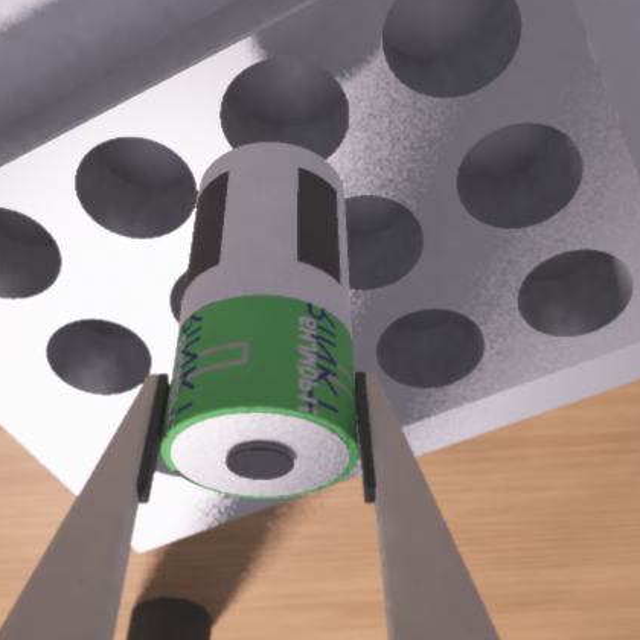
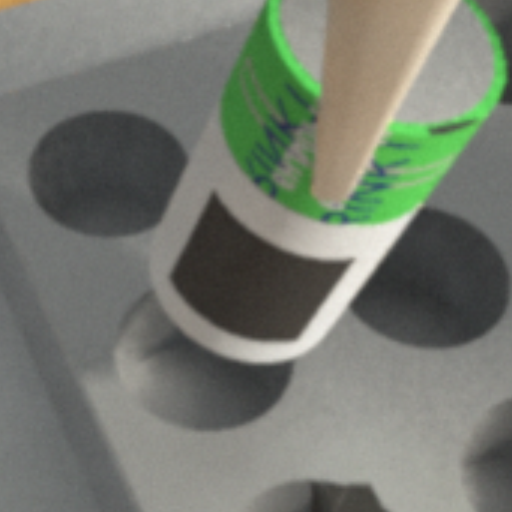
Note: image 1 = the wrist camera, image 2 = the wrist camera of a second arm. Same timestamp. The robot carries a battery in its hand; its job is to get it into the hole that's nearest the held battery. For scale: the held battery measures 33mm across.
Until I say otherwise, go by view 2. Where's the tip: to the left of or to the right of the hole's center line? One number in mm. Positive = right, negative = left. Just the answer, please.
4.8
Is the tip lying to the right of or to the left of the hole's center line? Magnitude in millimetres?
right, 4.8 mm
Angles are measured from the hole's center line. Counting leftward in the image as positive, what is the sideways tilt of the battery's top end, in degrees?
-13°
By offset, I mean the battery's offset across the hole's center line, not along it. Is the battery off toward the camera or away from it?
toward
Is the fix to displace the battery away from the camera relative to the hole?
Yes
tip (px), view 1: (271, 195)
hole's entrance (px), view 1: (284, 117)
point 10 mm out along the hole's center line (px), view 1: (284, 136)
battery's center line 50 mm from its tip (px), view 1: (262, 397)
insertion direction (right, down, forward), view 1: [0.01, -0.49, 0.87]
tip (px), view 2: (243, 276)
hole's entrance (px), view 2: (204, 351)
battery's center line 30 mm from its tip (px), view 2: (305, 172)
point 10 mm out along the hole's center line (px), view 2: (208, 322)
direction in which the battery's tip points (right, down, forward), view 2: [-0.19, 0.54, 0.82]
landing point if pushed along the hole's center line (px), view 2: (228, 365)
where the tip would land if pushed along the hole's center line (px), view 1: (274, 133)
